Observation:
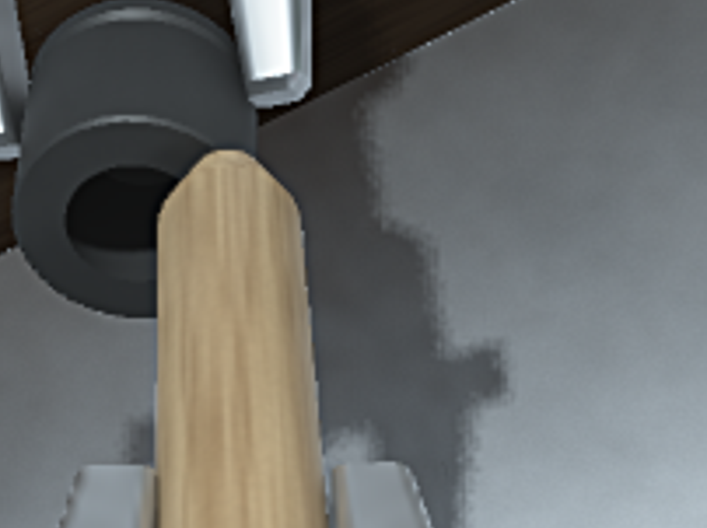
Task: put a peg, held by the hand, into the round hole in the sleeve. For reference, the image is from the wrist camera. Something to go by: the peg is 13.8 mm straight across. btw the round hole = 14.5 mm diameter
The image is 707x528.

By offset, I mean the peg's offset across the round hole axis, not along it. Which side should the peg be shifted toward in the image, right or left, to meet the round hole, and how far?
Left, 9.2 mm

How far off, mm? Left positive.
-9.2 mm

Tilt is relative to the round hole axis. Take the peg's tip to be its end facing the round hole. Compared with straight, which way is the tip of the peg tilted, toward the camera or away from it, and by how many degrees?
Away from the camera, 2°

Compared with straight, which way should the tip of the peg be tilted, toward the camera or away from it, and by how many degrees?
Toward the camera, 2°

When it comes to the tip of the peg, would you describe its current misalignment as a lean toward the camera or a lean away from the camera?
Away

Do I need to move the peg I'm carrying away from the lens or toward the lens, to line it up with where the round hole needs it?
I need to move it away from the lens.

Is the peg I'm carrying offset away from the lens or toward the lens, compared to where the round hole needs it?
It's offset toward the lens.
